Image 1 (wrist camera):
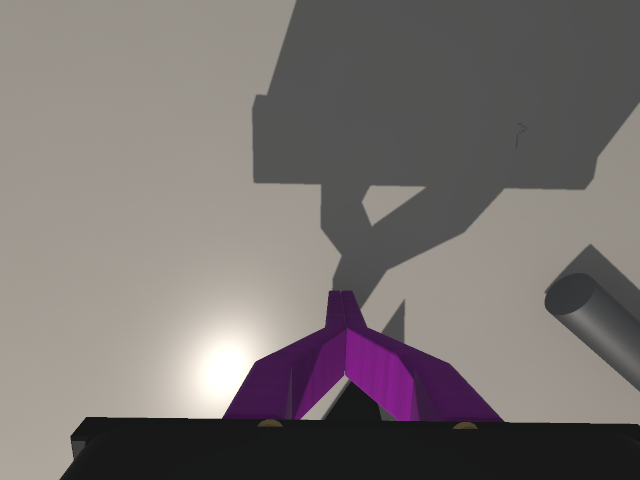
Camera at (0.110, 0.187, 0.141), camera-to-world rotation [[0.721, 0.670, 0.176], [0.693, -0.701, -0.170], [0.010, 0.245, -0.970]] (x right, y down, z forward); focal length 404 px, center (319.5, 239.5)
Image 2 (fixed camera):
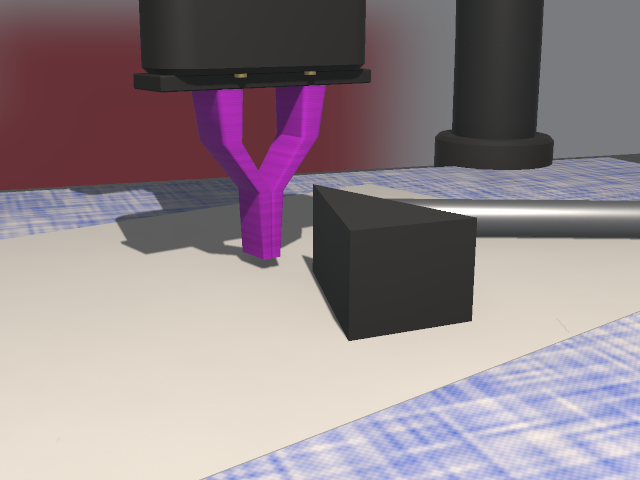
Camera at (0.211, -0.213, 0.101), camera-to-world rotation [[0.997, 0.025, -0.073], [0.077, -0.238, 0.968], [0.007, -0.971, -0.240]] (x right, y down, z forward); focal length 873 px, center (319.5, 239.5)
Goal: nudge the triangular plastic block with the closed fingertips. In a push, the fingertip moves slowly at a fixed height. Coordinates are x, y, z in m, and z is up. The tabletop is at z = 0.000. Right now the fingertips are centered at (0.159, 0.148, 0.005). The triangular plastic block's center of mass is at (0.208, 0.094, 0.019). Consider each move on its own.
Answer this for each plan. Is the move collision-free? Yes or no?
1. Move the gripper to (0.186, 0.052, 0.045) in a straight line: Yes
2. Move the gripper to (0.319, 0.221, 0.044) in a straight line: Yes
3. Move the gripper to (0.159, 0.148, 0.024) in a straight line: Yes
